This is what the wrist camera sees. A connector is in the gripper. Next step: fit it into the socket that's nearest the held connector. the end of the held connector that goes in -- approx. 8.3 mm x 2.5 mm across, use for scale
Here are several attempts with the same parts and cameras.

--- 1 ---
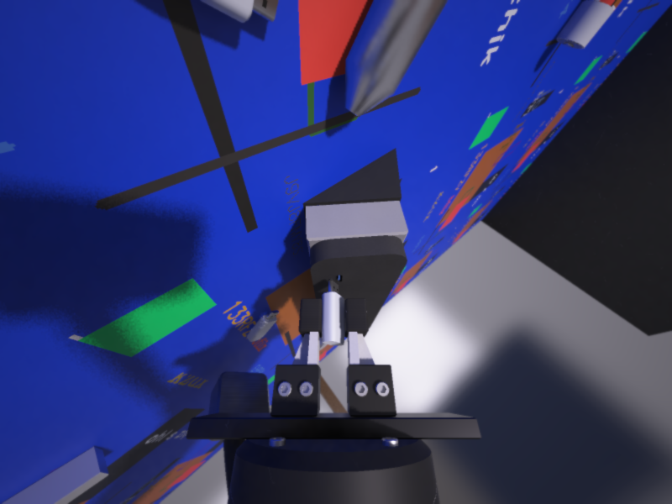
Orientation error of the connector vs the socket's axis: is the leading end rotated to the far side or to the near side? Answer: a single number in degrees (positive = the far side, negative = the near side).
0
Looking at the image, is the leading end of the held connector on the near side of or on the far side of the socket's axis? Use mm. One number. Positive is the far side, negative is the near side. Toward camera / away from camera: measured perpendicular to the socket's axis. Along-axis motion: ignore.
-1
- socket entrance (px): (339, 278)
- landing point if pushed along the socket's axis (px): (333, 278)

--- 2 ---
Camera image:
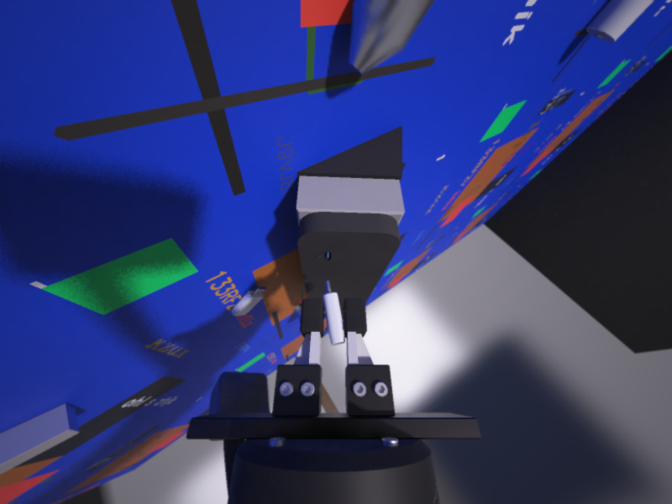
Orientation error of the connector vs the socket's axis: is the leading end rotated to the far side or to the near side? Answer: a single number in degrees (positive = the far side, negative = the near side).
-3
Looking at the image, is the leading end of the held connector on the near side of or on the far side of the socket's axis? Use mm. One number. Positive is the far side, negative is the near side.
+8
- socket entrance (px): (328, 256)
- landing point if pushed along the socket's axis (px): (327, 263)

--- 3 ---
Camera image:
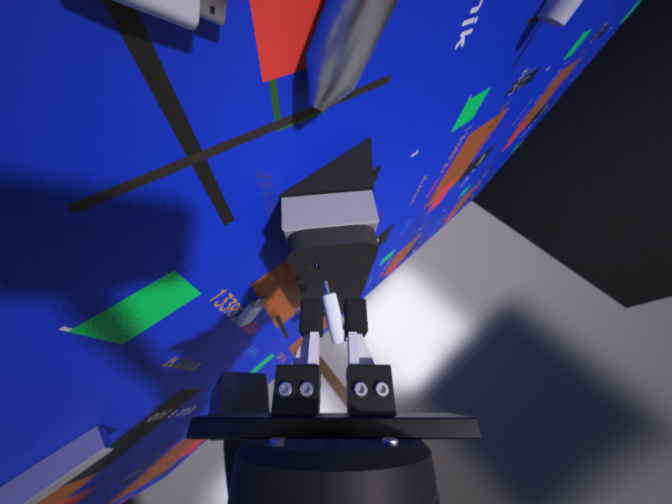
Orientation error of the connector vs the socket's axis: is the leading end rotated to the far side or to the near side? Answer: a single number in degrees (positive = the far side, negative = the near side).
-5
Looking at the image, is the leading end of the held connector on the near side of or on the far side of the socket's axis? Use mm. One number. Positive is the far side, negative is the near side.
-6
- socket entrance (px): (316, 266)
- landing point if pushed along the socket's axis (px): (322, 260)

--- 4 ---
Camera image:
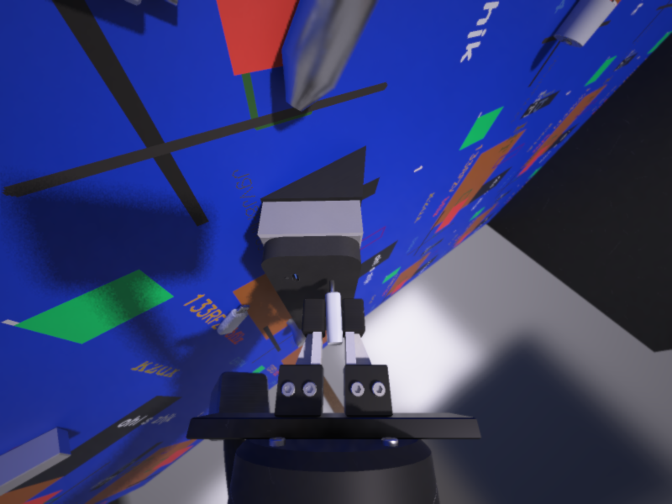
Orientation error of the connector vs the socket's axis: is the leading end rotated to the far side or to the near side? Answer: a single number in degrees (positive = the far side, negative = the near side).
-1
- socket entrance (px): (295, 277)
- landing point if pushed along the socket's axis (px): (331, 277)
